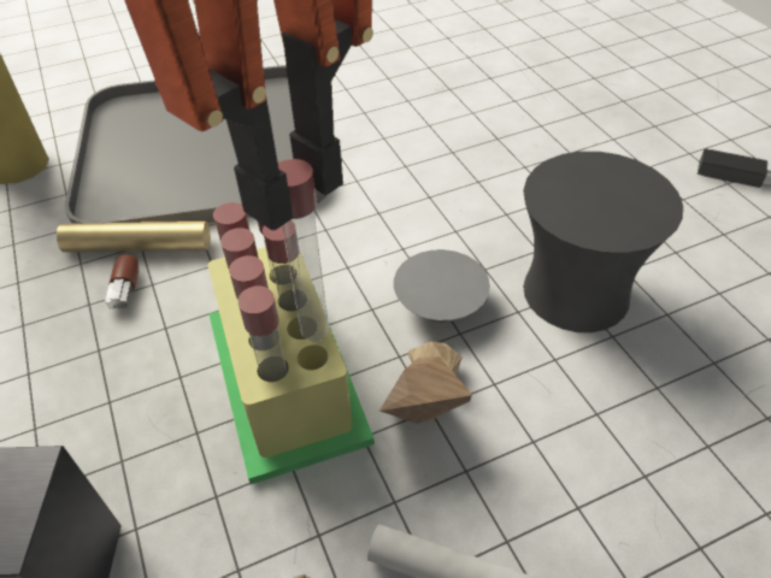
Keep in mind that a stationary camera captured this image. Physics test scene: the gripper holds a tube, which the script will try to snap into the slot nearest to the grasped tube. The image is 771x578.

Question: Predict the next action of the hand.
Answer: Move the tube 3 mm left and 4 mm farther from the camera. Then slide it straight in.
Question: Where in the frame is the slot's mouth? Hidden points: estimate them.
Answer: (312, 357)
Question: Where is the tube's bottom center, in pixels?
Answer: (315, 331)
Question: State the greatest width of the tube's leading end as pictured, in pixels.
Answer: 26 px
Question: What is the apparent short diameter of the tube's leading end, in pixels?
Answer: 20 px
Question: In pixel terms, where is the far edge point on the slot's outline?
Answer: (310, 345)
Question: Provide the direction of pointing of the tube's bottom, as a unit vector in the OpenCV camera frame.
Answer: [0.03, 0.67, 0.74]
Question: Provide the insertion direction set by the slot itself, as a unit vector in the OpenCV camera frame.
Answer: [0.03, 0.67, 0.74]
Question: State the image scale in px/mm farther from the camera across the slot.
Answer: 1.8
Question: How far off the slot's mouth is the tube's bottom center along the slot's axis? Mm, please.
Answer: 22 mm
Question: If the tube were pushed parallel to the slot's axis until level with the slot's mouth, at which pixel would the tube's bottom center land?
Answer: (320, 363)
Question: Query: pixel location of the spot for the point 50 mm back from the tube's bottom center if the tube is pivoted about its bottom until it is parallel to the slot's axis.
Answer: (302, 245)
